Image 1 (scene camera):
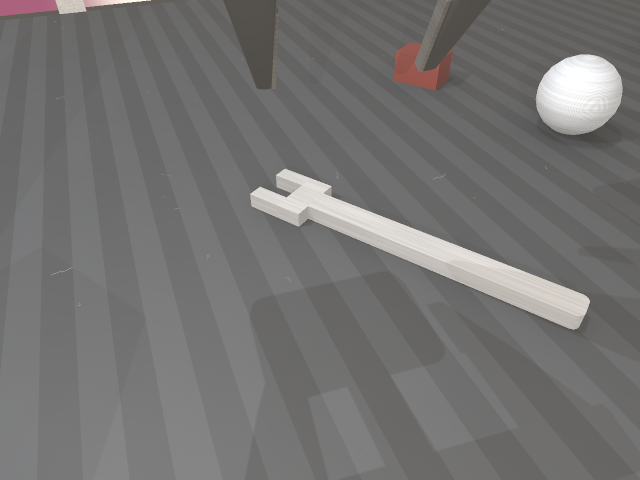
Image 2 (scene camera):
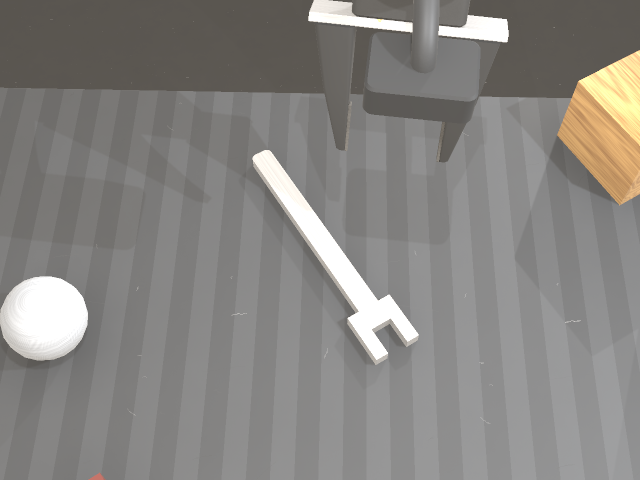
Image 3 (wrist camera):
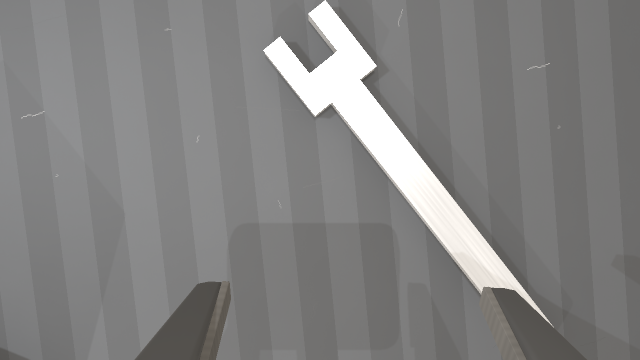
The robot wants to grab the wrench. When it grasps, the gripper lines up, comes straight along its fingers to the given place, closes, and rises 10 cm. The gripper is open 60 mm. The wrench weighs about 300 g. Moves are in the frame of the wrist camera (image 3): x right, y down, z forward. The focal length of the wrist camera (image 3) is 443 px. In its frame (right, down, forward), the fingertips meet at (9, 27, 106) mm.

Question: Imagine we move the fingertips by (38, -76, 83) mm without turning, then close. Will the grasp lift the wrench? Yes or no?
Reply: No
